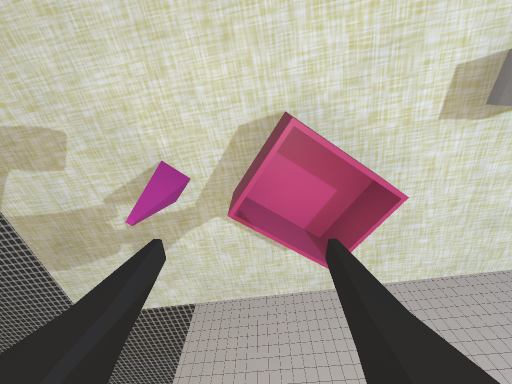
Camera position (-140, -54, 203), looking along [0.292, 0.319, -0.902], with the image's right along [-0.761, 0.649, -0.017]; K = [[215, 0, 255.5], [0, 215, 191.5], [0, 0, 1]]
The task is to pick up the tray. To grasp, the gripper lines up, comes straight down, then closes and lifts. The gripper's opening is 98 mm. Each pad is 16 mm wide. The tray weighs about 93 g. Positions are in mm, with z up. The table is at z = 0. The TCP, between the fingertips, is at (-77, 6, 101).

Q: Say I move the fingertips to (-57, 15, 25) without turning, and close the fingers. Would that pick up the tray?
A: Yes.

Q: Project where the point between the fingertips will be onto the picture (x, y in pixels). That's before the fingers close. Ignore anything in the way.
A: (240, 212)
